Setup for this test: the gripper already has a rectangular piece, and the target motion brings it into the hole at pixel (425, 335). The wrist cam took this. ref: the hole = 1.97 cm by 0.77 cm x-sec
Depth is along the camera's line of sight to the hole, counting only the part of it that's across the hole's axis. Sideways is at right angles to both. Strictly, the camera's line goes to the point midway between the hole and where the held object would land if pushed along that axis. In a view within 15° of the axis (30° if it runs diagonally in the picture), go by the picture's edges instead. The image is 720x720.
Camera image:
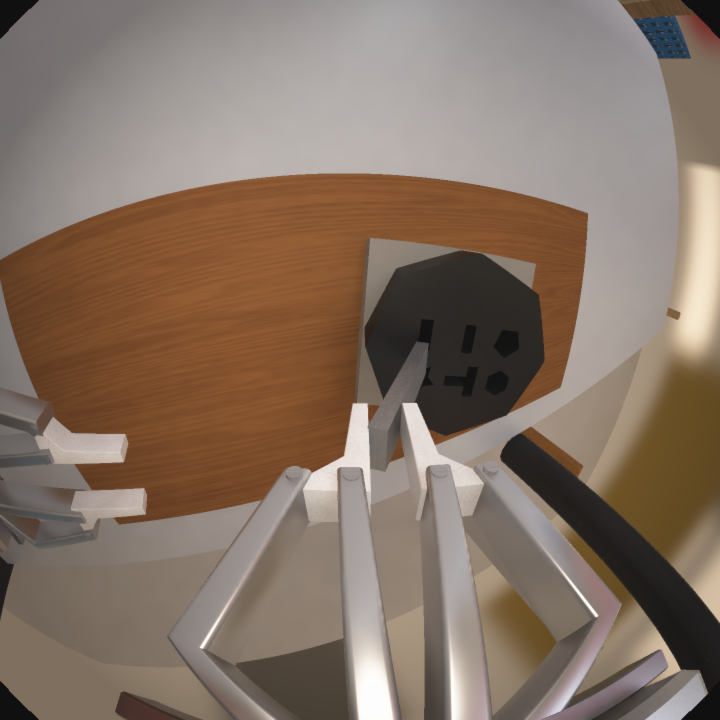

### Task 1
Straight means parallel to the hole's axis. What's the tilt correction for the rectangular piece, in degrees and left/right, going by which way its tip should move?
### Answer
18° left
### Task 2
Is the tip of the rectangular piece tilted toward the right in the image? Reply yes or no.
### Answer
yes
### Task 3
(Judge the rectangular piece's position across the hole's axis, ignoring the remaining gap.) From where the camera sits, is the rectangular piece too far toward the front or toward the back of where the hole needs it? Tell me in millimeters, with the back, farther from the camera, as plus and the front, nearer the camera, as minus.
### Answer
+7.4 mm
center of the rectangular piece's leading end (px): (421, 357)
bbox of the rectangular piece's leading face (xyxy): [414, 341, 428, 373]
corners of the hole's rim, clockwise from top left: (421, 319), (434, 320), (429, 351), (416, 350)
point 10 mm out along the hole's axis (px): (429, 341)
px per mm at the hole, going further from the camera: 1.6
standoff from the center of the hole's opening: 8.1 mm
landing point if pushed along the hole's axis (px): (418, 352)
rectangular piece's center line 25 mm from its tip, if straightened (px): (430, 376)
